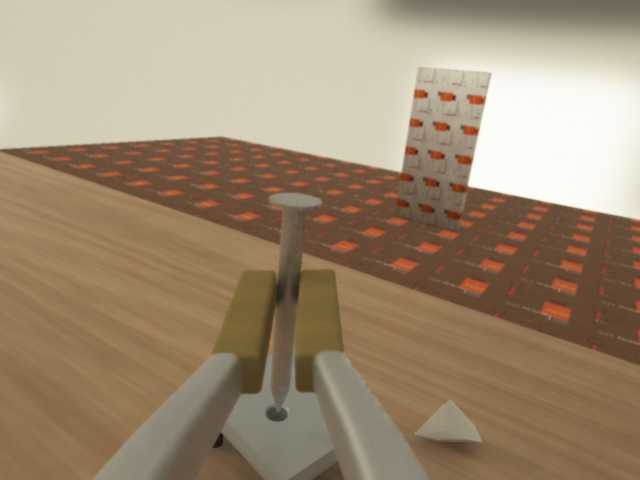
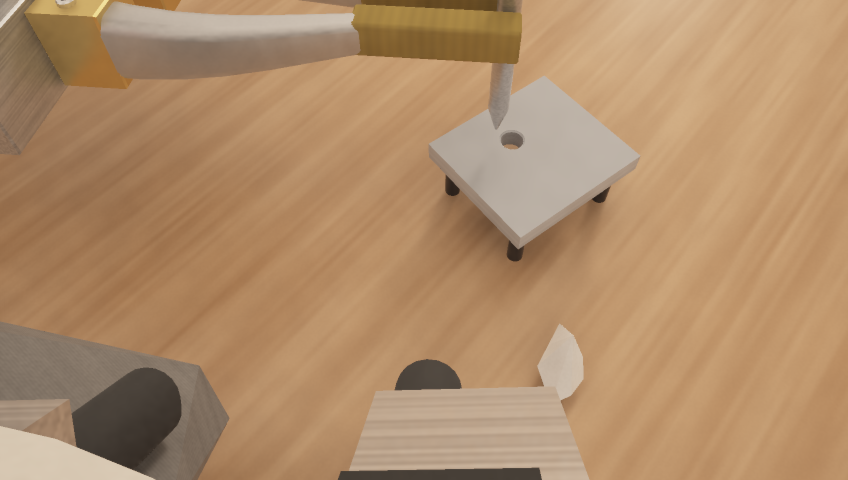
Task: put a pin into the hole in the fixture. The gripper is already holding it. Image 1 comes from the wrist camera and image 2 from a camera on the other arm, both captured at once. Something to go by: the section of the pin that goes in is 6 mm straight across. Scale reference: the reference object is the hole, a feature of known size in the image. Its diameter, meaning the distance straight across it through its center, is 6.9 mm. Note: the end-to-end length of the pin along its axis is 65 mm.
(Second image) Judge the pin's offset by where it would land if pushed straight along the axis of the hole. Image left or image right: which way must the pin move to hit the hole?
Image right

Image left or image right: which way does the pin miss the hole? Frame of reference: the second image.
Image left
